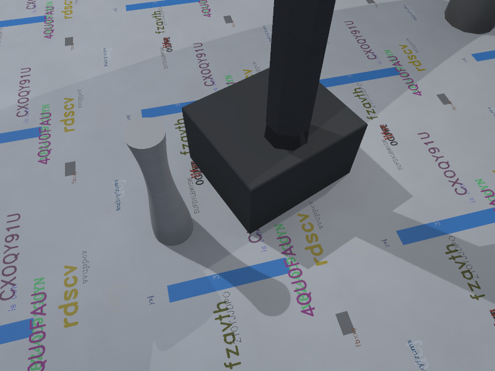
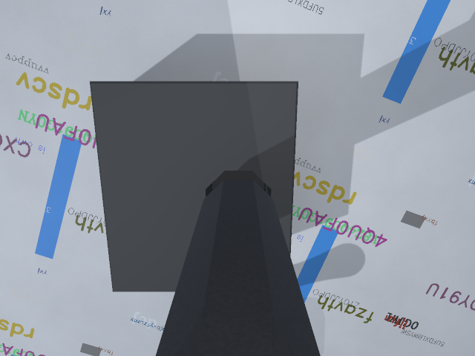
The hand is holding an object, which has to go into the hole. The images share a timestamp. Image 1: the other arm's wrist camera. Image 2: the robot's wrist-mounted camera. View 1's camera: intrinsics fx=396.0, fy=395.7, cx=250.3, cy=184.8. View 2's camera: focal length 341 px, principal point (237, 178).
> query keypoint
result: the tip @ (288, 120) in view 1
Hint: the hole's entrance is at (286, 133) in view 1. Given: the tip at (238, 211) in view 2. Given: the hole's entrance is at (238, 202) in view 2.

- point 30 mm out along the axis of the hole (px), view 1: (290, 105)
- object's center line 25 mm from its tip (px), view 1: (291, 95)
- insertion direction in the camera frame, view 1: [-0.02, 0.56, 0.83]
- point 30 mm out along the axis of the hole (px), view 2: (238, 225)
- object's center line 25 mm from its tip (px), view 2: (238, 233)
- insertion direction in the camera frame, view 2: [0.00, -0.26, 0.97]
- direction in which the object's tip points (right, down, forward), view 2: [0.00, -0.26, 0.97]
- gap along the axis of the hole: 14.3 mm
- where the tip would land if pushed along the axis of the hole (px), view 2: (238, 201)
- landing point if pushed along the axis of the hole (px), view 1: (286, 133)
